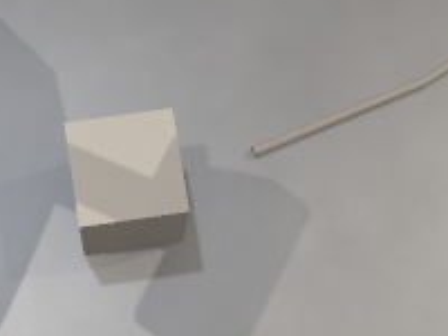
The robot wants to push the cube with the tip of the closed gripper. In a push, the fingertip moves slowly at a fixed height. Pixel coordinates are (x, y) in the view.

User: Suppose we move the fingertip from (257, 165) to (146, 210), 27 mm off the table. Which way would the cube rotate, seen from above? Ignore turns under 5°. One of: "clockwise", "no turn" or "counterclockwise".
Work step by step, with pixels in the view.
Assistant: In the view, it goes mostly left.
The center of mass is at (126, 185). Projected to the push's height, it's at (126, 173).
The push's line passes below the center of mass.
Pushing left, below the center of mass, turns it clockwise.
Answer: clockwise
